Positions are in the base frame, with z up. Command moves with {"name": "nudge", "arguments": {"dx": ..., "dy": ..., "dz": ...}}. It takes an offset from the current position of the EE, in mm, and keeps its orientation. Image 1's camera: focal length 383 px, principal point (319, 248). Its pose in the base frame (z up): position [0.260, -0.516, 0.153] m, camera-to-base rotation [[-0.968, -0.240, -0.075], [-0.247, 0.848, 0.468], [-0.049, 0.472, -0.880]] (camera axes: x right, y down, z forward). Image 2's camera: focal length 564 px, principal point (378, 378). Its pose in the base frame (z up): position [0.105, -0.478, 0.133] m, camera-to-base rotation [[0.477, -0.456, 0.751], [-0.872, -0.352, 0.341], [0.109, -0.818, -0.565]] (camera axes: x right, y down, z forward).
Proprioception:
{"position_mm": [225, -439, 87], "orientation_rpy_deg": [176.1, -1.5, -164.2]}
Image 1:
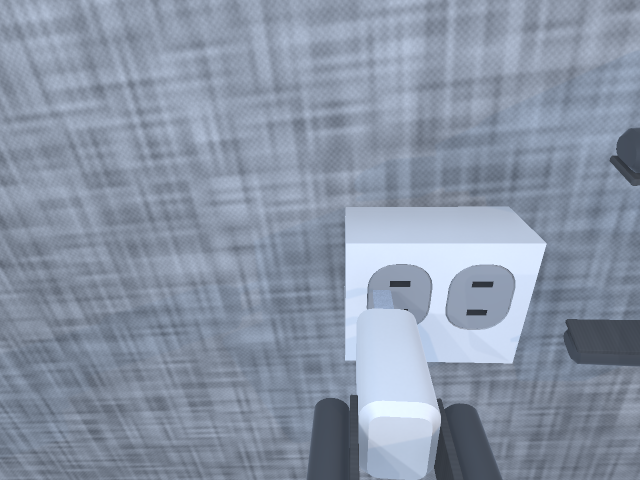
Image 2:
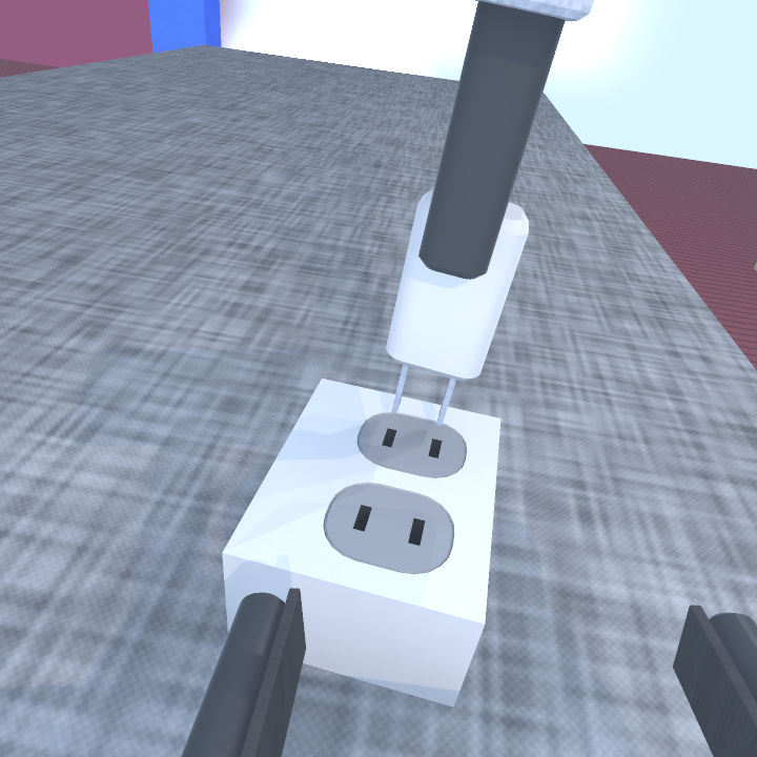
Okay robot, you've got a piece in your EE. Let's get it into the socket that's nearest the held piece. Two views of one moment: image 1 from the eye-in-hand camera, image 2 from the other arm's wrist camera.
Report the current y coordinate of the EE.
-439 mm
